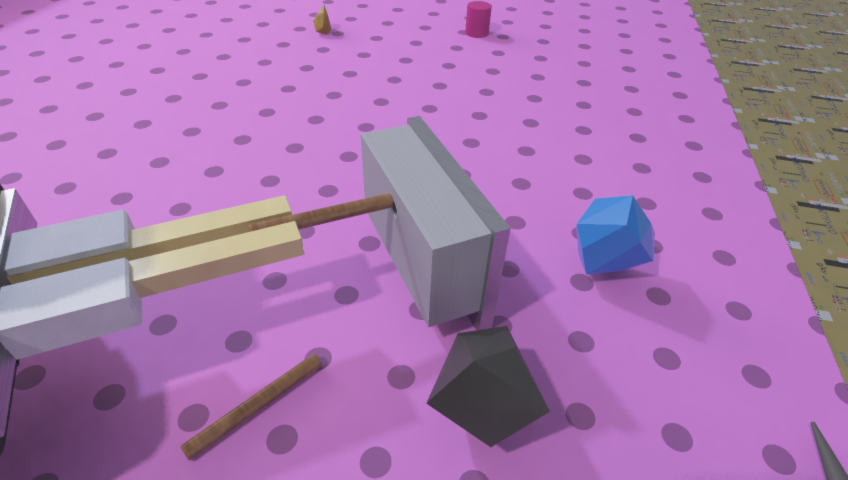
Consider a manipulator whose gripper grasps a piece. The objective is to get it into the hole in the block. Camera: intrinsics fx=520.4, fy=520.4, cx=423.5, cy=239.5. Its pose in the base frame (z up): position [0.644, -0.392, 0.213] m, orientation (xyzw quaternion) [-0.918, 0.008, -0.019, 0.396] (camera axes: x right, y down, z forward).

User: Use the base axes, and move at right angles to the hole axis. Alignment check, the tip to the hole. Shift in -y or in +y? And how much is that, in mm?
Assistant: -y, 2 mm
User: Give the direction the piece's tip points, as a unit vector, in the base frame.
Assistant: [0.92, 0.40, -0.04]
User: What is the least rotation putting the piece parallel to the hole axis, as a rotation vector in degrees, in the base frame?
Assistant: [1, -2, -2]
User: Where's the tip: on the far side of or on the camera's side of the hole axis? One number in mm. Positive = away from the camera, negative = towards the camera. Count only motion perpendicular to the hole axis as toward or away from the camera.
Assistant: 0
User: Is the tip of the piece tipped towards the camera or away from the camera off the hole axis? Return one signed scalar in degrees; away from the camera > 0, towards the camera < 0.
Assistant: +3
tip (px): (390, 200)
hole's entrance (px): (393, 208)
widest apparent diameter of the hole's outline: 18 px
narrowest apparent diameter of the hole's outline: 5 px
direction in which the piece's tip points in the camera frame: [0.90, -0.24, 0.36]
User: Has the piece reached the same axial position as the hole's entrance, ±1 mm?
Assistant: yes
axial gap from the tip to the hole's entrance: 0 mm
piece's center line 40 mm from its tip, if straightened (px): (307, 220)
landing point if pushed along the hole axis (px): (391, 199)
